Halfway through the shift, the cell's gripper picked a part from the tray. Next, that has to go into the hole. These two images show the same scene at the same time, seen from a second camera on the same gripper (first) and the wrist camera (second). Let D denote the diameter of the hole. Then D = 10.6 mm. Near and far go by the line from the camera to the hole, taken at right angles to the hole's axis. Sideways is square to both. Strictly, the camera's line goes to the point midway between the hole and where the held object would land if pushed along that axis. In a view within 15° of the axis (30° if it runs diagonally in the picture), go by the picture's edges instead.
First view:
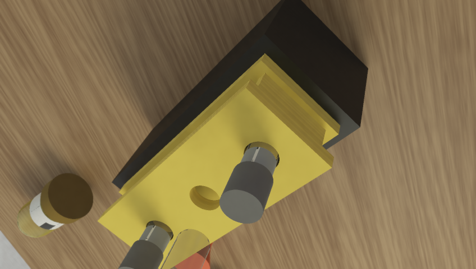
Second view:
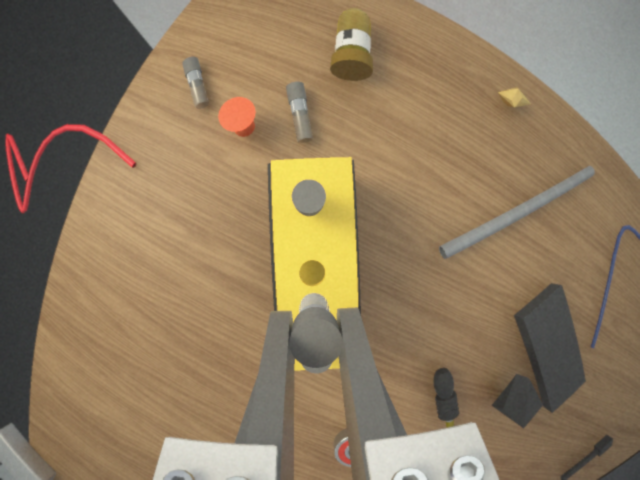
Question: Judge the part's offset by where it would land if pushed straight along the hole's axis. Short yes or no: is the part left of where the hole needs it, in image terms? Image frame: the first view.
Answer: No
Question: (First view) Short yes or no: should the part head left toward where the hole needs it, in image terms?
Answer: Yes
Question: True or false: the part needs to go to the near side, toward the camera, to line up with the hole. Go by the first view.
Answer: False
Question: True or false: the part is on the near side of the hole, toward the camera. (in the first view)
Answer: True
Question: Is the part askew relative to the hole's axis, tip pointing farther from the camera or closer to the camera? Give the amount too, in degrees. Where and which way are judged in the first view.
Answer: 0 deg
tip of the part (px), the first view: (194,240)
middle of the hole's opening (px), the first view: (204,198)
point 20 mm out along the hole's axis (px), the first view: (181,244)
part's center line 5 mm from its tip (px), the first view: (188,254)
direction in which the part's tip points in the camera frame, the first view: [0.28, -0.56, 0.78]
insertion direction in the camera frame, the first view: [0.28, -0.56, 0.78]
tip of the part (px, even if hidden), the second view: (314,306)
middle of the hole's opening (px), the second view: (312,273)
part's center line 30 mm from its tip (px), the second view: (315,333)
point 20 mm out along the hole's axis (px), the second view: (312,279)
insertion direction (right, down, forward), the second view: [-0.03, 0.00, 1.00]
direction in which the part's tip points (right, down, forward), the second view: [-0.03, -0.01, 1.00]
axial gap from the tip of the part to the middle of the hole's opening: 22.9 mm
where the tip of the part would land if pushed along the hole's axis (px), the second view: (313,294)
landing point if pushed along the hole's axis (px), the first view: (220,186)
